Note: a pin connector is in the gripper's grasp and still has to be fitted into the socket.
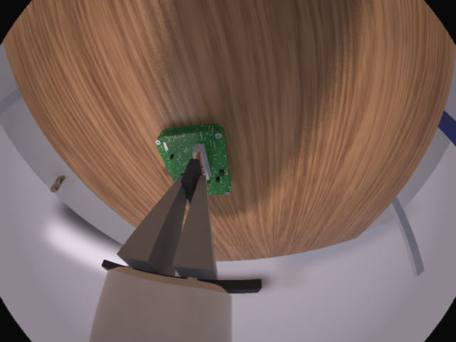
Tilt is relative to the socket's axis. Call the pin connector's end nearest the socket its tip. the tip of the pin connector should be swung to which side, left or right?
left
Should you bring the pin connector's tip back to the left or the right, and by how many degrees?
The left, 6°
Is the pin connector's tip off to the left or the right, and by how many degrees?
The right, 6°
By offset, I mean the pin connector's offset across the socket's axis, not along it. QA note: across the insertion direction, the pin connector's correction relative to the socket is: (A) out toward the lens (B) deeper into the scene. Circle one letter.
B
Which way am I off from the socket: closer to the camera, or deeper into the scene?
Closer to the camera.
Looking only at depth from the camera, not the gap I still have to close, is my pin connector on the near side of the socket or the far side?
It's on the near side.
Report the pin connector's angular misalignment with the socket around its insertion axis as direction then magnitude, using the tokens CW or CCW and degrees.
CW 4
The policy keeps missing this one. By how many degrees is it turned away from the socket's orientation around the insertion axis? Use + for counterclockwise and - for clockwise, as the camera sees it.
-4°
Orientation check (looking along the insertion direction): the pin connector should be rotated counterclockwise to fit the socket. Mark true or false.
True
